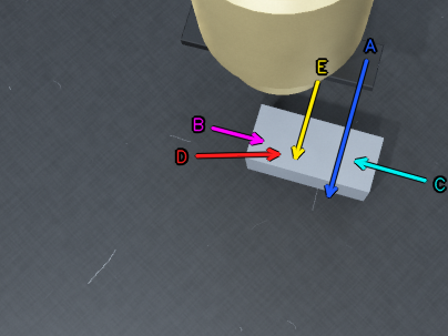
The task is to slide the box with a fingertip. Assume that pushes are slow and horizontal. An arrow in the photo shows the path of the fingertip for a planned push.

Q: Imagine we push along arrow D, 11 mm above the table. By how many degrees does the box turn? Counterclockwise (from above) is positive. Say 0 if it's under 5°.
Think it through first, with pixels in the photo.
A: The push goes from (197, 156) to (277, 154).
In the photo, it goes mostly right.
The center of mass is at (313, 153).
The push's line passes through the center of mass.
Pushing right, through the center of mass, slides it with almost no turn.
Answer: 0
